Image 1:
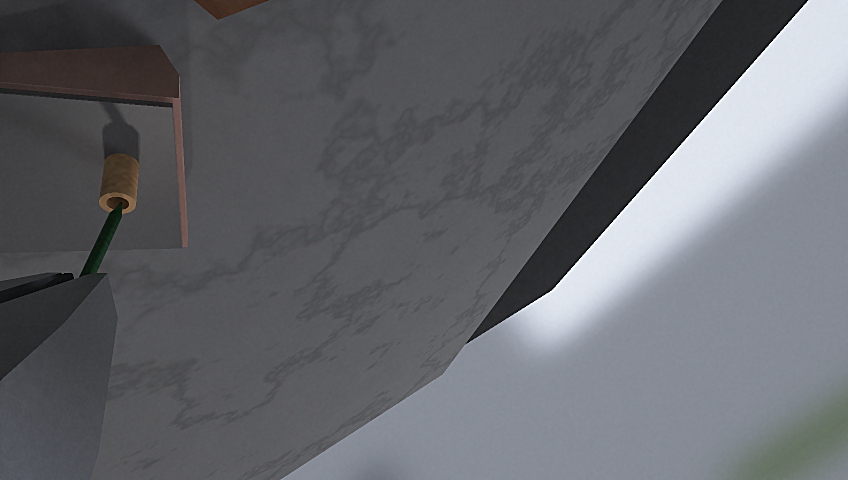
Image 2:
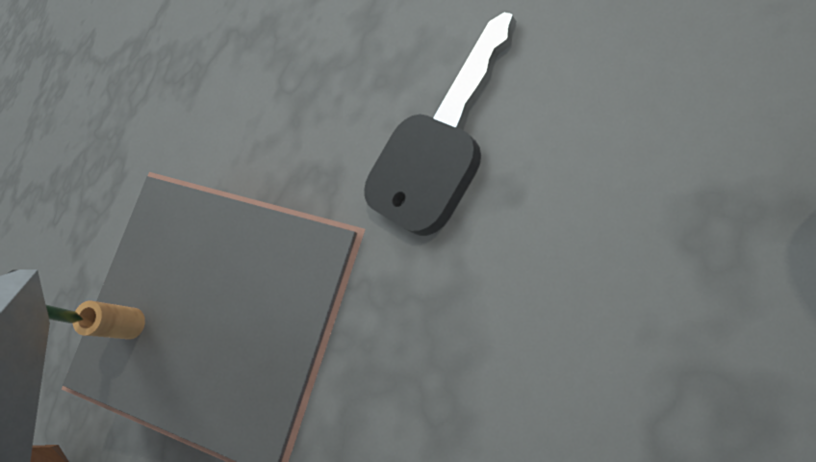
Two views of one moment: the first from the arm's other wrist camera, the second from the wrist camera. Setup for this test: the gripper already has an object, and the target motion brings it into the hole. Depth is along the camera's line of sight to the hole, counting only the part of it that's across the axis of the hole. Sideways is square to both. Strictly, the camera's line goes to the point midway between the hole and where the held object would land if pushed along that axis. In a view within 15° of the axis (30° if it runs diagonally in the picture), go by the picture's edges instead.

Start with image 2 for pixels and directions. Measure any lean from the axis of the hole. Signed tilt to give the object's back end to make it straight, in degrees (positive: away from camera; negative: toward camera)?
+15°

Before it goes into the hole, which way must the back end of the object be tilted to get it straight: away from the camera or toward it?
The back end must be tilted 15° away from the camera.

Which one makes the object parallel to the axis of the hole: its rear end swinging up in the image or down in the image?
Down

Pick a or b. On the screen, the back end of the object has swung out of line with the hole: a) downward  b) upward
b

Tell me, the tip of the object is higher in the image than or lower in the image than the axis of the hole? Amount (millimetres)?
Lower, 0.5 mm

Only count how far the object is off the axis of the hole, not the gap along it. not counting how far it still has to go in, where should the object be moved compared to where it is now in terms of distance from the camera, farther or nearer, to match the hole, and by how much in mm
nearer, 1.1 mm

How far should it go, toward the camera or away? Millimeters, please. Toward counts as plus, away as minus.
+1.1 mm
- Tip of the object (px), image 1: (121, 202)
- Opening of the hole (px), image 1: (117, 203)
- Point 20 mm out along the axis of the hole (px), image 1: (111, 264)
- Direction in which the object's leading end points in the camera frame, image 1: [-0.01, -0.81, 0.58]
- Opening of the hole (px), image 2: (87, 317)
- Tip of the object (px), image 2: (82, 319)
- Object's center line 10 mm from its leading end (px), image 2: (58, 314)
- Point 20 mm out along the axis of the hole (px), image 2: (11, 308)
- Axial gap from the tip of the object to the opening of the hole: 0.2 mm
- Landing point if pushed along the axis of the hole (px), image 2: (83, 319)
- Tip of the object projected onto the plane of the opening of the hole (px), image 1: (121, 201)
